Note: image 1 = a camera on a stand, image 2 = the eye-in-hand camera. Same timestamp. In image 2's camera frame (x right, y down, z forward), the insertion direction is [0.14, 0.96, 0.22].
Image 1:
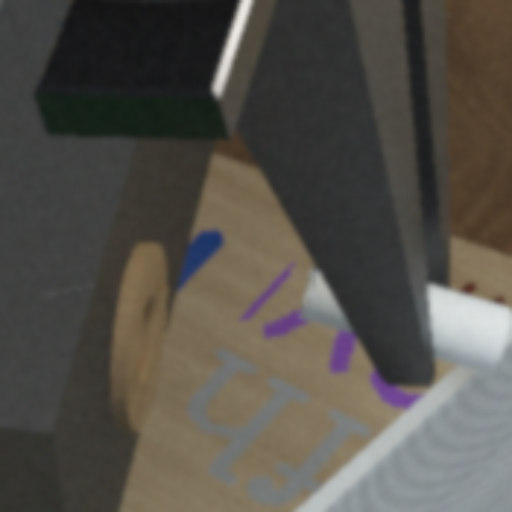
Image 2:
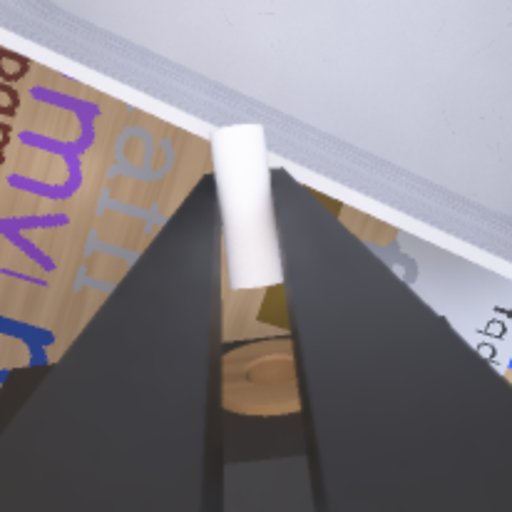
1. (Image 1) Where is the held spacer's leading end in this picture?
(311, 284)

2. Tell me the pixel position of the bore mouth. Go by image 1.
(147, 338)

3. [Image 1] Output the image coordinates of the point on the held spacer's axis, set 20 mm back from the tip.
(465, 331)

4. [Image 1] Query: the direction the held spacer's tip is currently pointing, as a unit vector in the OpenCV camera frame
[-0.95, -0.28, -0.10]

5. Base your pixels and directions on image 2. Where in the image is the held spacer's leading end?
(257, 284)

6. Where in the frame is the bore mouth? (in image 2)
(273, 369)

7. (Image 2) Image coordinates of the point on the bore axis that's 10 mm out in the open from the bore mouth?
(266, 317)

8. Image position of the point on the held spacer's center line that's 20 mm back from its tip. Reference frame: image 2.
(239, 157)

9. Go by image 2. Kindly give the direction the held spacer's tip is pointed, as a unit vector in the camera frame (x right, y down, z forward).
[0.13, 0.99, -0.06]

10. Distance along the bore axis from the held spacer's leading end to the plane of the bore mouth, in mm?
21 mm

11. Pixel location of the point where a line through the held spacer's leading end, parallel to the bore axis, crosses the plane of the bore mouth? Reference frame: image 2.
(274, 408)

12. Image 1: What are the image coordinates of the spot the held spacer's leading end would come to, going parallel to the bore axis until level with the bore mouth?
(140, 266)

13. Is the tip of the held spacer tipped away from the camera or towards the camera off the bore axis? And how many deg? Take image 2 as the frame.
Towards, 17 degrees

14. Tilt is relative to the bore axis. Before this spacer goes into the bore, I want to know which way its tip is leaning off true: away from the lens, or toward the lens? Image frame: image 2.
Toward the lens

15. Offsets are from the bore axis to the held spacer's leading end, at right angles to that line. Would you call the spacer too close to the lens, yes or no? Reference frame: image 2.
Yes

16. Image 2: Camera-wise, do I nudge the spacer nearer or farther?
farther

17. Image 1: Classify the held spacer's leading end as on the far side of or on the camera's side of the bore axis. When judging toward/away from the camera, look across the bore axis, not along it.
Camera's side

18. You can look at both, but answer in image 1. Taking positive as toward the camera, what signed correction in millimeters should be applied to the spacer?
-10 mm
